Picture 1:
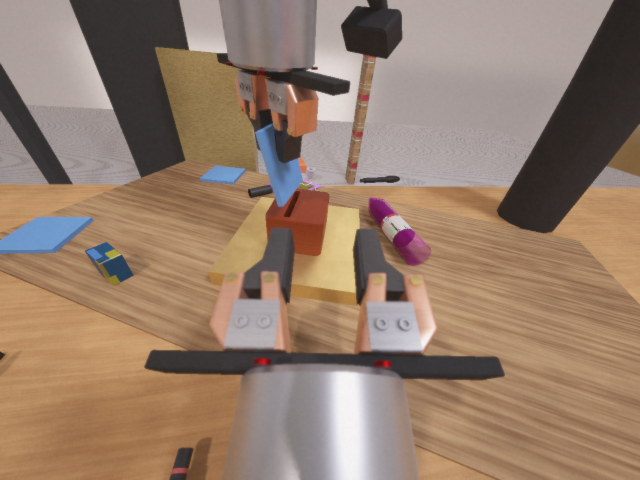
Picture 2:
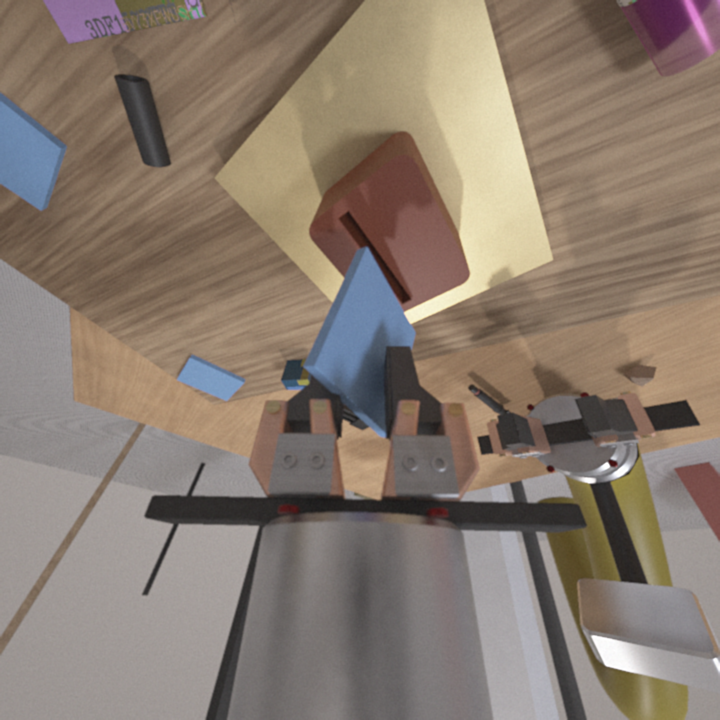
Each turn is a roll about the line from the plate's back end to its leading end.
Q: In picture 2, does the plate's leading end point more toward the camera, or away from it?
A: away
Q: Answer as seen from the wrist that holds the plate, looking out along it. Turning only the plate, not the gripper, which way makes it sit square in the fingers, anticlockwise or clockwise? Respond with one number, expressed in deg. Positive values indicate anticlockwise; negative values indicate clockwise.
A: -30.2
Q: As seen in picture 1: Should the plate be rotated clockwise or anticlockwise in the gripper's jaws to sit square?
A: clockwise
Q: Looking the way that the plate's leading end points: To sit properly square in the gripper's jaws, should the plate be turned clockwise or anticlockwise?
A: clockwise
